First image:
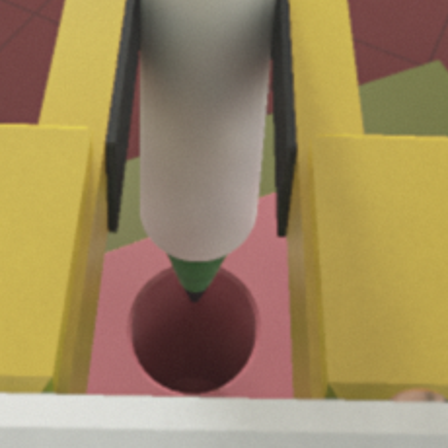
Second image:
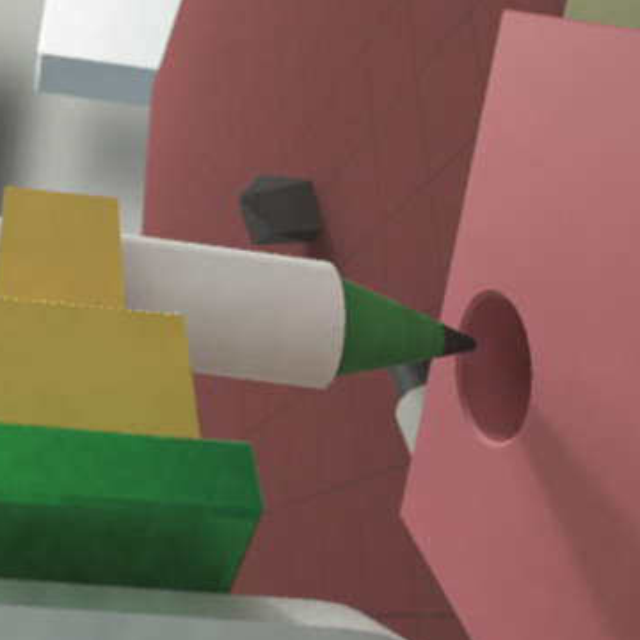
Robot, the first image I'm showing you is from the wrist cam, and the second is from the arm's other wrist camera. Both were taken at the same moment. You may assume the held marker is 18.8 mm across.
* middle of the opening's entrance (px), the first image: (194, 325)
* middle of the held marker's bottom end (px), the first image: (194, 297)
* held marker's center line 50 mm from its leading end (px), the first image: (203, 90)
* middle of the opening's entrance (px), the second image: (490, 366)
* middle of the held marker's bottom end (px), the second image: (473, 344)
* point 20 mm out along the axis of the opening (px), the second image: (361, 348)
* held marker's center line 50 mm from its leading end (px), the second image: (157, 302)
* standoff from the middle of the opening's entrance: 1.2 mm
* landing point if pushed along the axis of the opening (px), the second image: (480, 345)
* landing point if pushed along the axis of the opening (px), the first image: (194, 301)
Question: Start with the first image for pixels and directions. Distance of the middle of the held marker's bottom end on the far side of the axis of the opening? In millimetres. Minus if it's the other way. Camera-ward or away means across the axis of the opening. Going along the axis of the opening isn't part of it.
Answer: +4.0
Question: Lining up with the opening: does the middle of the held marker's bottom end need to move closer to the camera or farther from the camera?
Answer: closer
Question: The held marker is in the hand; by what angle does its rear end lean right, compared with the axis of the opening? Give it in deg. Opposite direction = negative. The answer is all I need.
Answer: 0
